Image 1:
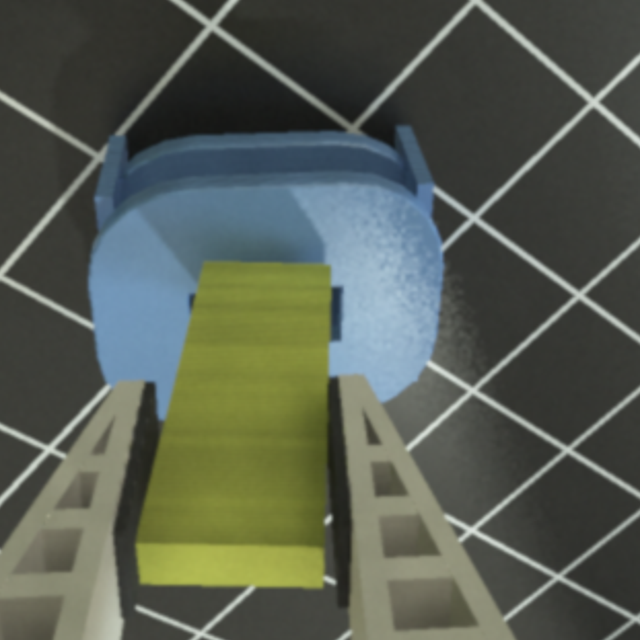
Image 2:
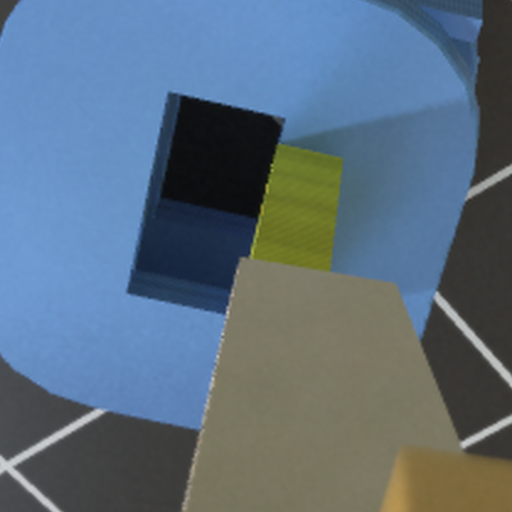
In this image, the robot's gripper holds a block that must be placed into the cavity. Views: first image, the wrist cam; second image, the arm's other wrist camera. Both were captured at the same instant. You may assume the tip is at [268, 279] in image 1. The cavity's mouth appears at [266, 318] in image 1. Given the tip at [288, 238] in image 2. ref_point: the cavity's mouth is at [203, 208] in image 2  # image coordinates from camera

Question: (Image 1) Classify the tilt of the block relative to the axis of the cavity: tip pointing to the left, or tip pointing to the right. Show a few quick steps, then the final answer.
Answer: Tip at [268, 279]
50 mm back along its center line: [236, 520]
If it were straight, that would be at [285, 519]
The difference has a component of 49.0 px to the left
At about 7.87 px/mm, that's 49.0 / 7.87 = 6.2 mm
Its back end leans asin(6.2 / 50) = 7° that way, so its tip points to the right
Answer: Right
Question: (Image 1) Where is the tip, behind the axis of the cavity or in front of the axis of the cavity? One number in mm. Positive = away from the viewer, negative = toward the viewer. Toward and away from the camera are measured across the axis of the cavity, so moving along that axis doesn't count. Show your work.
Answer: Image 1: tip at [268, 279], cavity at [266, 318]
Image 2: tip at [288, 238], cavity at [203, 208]
Let g be the gap along the axis, d the offset away from image 1's camera, and s the offset to the right in image 1
s ≈ 0.8 mm
In image 1 it looks -6.8 mm out along the axis: 0.64 g + 0.77 d = -6.8
In image 2 it looks 10.1 mm across the axis (right is positive): -1.0 d + 0.1 s = 10.1
Solving: g = 1.4 mm, d = -10.0 mm
Answer: -10.0
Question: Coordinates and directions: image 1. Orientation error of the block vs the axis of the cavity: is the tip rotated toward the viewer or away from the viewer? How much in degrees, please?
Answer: 0°
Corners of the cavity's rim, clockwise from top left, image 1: [187, 294], [343, 285], [341, 341], [190, 350]
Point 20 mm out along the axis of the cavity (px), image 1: [271, 397]
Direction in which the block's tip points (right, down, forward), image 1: [0.00, -0.43, 0.90]
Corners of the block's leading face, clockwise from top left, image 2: [277, 143], [343, 157], [298, 329], [235, 315]
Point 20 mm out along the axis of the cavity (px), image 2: [169, 324]
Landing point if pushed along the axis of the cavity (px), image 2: [289, 230]
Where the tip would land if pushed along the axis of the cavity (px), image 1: [267, 274]
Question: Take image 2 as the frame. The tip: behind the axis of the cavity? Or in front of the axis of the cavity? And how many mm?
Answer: Behind, 0.3 mm
